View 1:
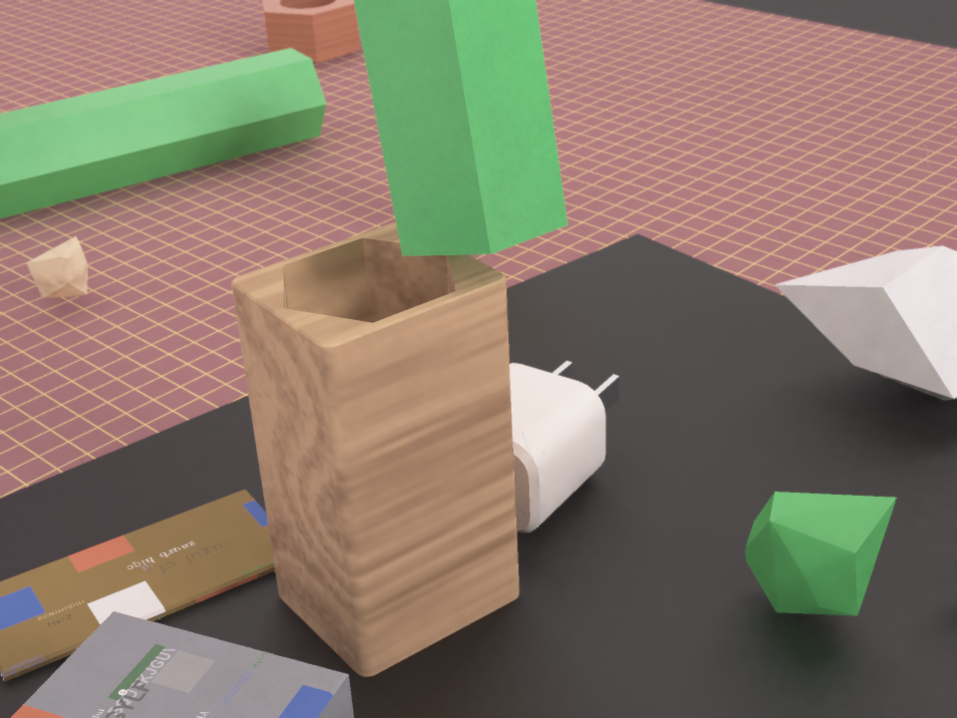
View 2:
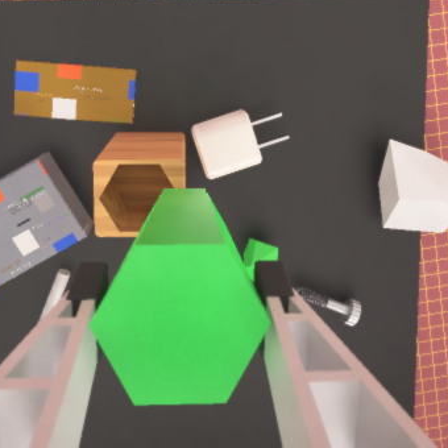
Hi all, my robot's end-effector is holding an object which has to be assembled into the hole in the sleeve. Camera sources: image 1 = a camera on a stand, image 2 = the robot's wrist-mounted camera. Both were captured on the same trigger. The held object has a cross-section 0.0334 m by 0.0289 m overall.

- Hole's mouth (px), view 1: [367, 277]
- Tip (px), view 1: [480, 227]
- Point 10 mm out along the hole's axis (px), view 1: [362, 226]
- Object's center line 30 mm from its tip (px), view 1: [452, 58]
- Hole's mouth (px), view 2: [139, 198]
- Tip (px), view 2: [184, 223]
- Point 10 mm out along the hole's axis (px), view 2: [137, 205]
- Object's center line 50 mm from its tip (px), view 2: [183, 246]
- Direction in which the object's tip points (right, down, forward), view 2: [-0.05, 0.03, 1.00]
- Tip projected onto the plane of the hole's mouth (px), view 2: [184, 217]
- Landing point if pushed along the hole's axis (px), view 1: [482, 261]
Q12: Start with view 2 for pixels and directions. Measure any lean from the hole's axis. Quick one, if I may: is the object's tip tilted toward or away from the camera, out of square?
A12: Away
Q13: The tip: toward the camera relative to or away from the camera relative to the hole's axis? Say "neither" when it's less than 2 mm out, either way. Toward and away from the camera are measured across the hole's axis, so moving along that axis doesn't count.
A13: Away
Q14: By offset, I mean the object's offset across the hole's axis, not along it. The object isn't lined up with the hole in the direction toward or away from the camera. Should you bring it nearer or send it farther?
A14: Nearer
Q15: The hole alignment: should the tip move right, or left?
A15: Left
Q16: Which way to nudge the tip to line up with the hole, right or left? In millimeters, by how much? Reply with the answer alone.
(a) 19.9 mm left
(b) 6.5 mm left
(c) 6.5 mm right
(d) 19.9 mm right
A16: a
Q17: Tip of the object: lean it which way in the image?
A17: Left
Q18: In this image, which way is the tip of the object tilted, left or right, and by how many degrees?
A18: Right, 1.7 degrees
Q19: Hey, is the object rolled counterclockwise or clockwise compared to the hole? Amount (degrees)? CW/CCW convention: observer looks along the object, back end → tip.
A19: Clockwise, 0.2 deg
